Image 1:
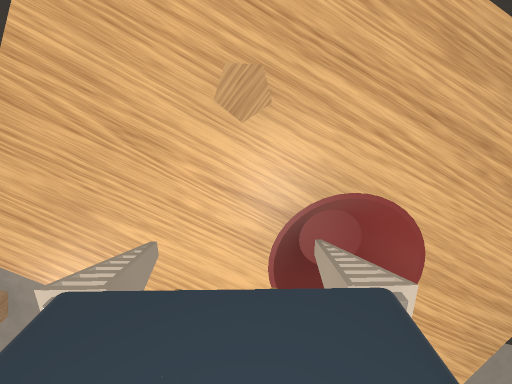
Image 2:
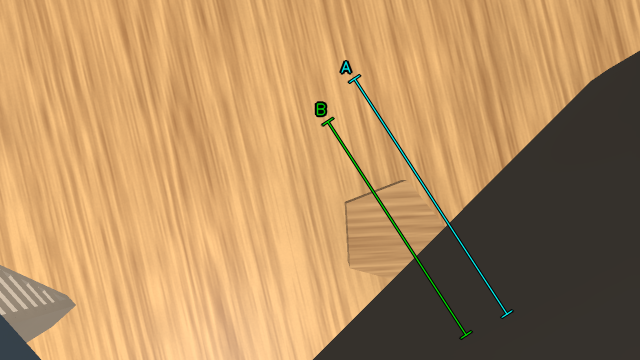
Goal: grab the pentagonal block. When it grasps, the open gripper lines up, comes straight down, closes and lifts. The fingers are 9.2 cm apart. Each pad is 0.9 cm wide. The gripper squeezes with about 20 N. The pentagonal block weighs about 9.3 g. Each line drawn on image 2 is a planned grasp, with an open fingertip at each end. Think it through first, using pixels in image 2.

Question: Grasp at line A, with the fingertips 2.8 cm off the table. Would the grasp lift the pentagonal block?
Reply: Open fingertips: (354, 78) and (506, 314)
Way in: clear.
Between the pads: nothing. They close 1.1 cm short of it.
Answer: No.
